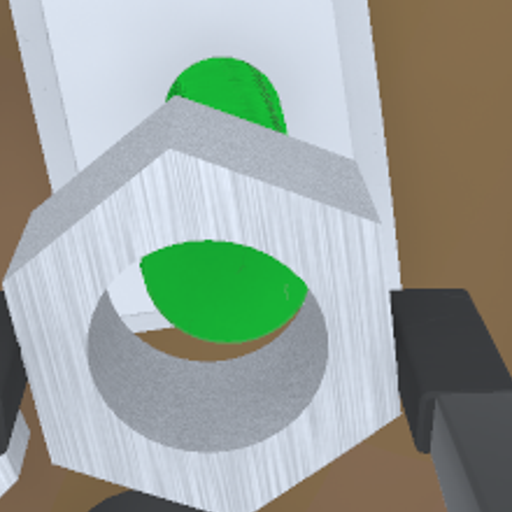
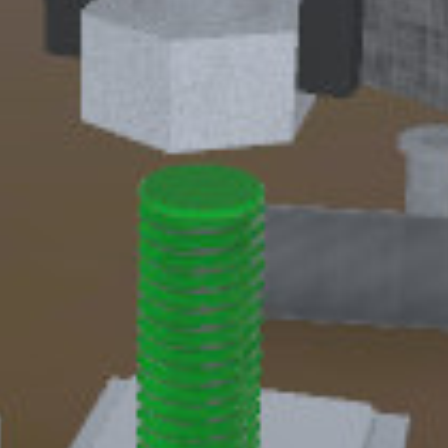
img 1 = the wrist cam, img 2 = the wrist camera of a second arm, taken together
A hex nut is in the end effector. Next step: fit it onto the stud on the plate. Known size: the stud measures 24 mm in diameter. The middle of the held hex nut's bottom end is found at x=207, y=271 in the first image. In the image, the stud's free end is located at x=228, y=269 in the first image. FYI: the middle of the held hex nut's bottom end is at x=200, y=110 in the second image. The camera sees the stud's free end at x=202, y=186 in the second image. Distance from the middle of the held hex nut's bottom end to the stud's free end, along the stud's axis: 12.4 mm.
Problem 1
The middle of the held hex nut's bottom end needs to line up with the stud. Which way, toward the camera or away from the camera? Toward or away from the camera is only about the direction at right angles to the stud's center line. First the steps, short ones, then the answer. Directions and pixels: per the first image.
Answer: The first image: leading end at x=207, y=271, stud at x=228, y=269
The second image: leading end at x=200, y=110, stud at x=202, y=186
Let g be the gap along the axis, d the offset away from the first image's camera, and s the offset to the right in the first image
s ≈ -2.7 mm
In the first image it looks 0.1 mm out along the axis: 0.41 g + 0.91 d + 0.02 s = 0.1
In the second image it looks 13.8 mm out along the axis: 0.92 g - 0.36 d - 0.14 s = 13.8
Solving: g = 12.5 mm, d = -5.4 mm
=> away
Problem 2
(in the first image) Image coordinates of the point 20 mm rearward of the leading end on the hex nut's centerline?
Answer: x=207, y=350
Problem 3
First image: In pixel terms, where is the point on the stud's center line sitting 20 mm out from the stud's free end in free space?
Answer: x=231, y=339
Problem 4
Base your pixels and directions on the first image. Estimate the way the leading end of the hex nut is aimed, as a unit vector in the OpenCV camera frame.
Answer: [0.00, -0.40, 0.92]
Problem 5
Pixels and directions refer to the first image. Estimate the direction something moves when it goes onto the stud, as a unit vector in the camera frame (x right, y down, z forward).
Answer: [0.00, -0.40, 0.92]
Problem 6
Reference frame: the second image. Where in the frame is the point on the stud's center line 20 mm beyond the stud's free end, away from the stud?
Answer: x=203, y=82
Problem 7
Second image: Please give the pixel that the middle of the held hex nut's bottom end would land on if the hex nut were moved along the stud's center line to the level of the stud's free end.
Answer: x=199, y=173
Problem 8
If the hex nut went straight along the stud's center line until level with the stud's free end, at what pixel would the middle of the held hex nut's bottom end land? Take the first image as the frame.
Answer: x=207, y=232
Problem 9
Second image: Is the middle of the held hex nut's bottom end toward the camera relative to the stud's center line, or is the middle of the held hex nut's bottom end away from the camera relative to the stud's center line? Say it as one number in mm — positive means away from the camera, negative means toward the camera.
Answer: 6.0
